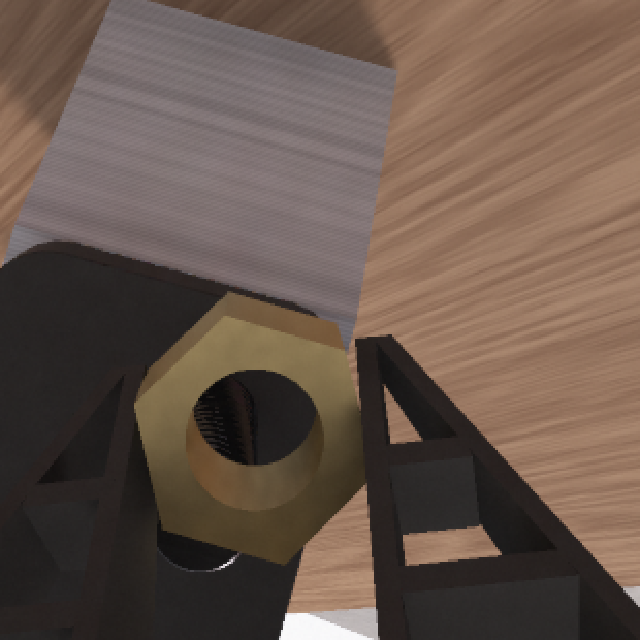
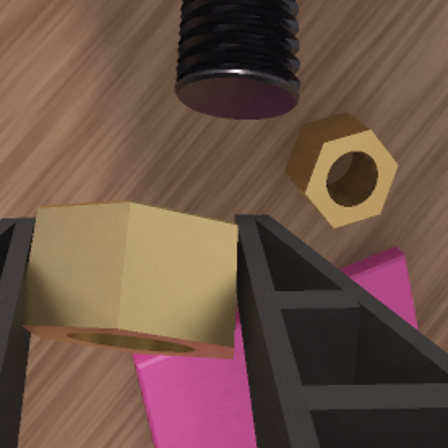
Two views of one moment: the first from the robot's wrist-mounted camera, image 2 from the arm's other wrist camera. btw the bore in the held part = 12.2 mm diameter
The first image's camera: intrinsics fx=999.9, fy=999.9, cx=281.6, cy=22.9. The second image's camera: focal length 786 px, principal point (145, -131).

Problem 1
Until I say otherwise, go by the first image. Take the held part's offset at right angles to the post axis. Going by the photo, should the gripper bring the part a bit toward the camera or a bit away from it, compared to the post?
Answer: A bit away from the camera, 15.3 mm.

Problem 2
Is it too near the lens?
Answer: Yes

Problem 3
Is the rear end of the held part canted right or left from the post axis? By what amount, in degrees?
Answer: 0.0°
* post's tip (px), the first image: (200, 518)
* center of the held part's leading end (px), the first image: (255, 402)
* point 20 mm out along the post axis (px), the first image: (187, 620)
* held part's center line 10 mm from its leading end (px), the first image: (254, 438)
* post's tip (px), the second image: (236, 99)
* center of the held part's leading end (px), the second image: (141, 226)
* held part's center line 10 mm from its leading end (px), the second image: (130, 340)
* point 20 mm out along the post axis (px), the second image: (228, 349)
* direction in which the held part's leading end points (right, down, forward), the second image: [0.10, -0.81, 0.58]
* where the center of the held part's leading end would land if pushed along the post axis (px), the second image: (150, 137)
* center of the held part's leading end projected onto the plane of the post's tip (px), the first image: (255, 375)

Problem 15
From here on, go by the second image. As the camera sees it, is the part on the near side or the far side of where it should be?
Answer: the far side

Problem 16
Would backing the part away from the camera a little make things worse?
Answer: Yes
